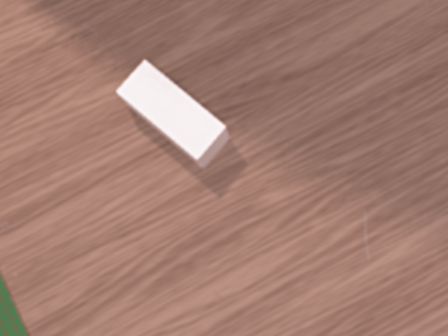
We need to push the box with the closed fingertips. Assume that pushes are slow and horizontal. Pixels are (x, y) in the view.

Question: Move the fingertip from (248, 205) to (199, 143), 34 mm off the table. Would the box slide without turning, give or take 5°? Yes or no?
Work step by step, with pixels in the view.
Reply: In the view, it goes mostly up.
The center of mass is at (174, 115). Projected to the push's height, it's at (172, 111).
The push's line passes through the center of mass.
Pushing up, through the center of mass, slides it with almost no turn.
Answer: Yes
